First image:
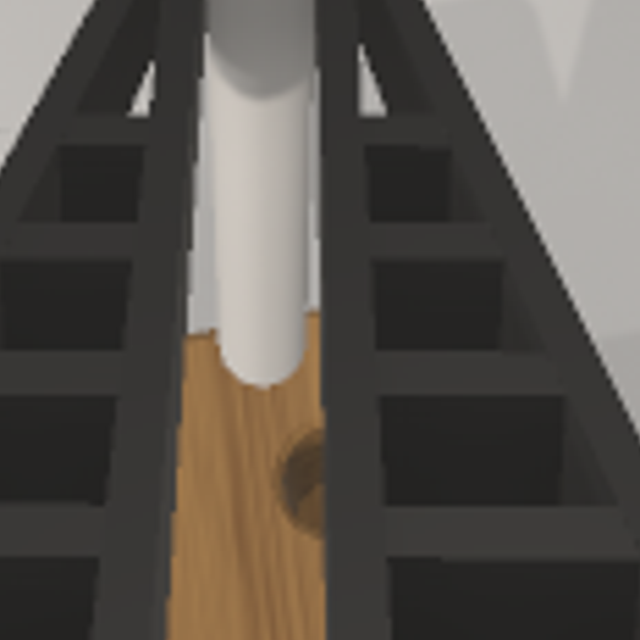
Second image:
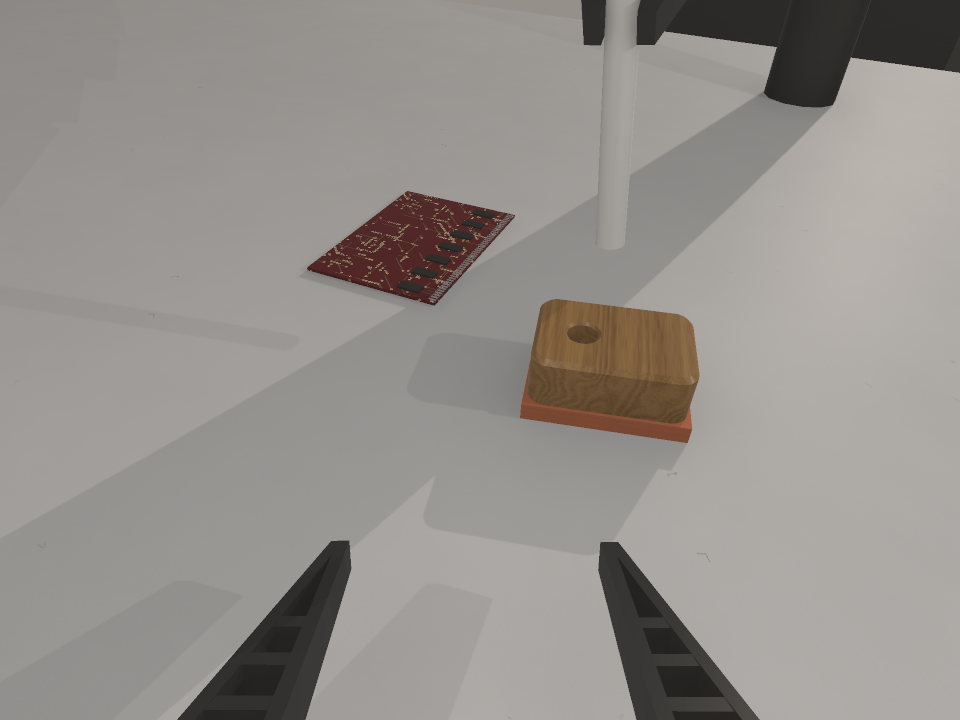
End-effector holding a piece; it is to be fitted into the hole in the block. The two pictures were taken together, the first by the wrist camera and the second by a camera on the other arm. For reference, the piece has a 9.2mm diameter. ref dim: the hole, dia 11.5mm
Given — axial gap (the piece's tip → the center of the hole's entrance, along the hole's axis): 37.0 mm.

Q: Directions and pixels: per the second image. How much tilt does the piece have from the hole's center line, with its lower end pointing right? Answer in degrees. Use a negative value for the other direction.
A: 6
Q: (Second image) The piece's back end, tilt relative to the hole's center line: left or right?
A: left
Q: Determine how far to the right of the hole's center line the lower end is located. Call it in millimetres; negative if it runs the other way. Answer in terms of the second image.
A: 4.1
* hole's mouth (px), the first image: (330, 475)
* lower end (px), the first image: (262, 339)
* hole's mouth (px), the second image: (583, 332)
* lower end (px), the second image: (610, 243)
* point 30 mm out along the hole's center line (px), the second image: (594, 260)
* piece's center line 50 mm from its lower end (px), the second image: (619, 77)
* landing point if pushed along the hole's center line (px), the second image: (594, 334)
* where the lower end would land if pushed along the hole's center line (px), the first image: (295, 480)
